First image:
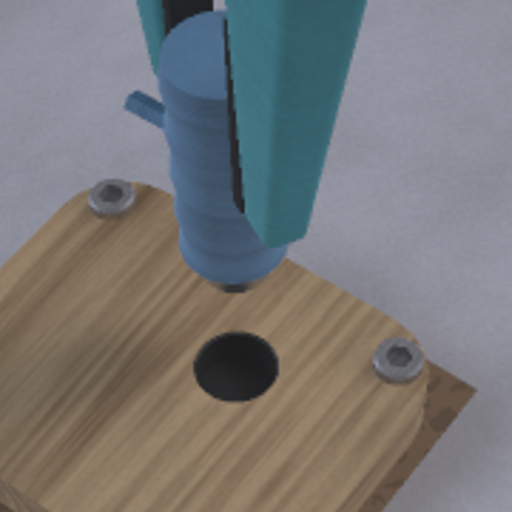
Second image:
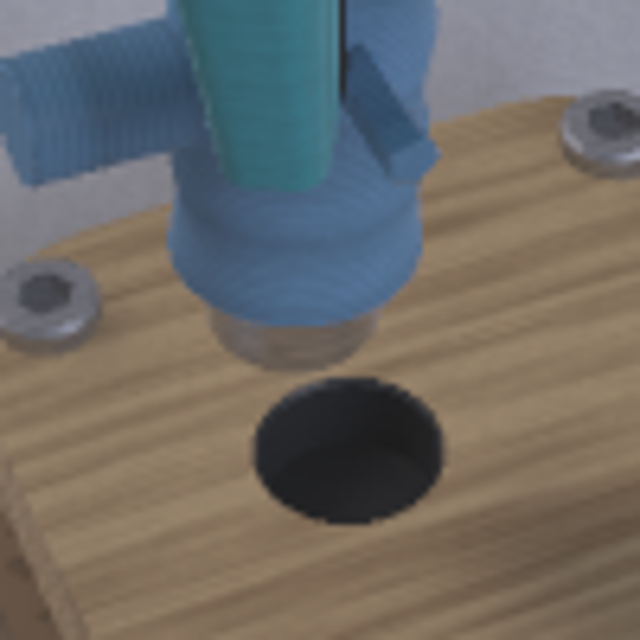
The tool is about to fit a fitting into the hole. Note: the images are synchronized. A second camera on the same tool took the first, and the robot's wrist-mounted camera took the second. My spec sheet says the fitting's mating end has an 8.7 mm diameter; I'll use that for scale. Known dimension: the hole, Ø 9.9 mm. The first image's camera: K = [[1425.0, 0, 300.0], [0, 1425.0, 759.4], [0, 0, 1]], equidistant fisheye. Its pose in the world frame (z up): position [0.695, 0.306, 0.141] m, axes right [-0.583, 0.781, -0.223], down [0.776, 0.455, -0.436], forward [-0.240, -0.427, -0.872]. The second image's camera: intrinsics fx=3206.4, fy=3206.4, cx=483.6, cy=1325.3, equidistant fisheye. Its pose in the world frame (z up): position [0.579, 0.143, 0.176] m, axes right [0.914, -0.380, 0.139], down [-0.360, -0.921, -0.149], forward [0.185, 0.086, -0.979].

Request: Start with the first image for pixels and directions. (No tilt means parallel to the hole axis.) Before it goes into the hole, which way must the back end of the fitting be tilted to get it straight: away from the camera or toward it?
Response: The back end must be tilted 4° away from the camera.
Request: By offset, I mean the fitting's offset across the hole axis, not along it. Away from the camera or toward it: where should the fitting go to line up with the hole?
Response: Toward it
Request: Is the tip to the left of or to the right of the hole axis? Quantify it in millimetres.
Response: Right, 1 mm
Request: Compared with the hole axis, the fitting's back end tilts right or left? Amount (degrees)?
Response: 0°
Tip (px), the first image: (235, 263)
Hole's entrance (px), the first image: (236, 366)
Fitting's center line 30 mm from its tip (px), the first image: (224, 101)
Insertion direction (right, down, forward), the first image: [0.00, 0.29, 0.96]
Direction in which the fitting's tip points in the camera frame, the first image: [0.00, 0.23, 0.97]
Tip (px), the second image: (293, 315)
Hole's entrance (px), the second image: (349, 449)
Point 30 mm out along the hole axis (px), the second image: (346, 59)
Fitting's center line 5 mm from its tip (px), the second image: (294, 245)
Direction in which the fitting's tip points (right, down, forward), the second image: [-0.06, 0.45, 0.89]
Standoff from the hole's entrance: 15 mm
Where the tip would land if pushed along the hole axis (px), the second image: (298, 500)
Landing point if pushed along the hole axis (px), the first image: (240, 336)
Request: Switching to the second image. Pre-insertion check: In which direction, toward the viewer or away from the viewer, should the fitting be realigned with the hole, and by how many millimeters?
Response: Away from the viewer, 4 mm
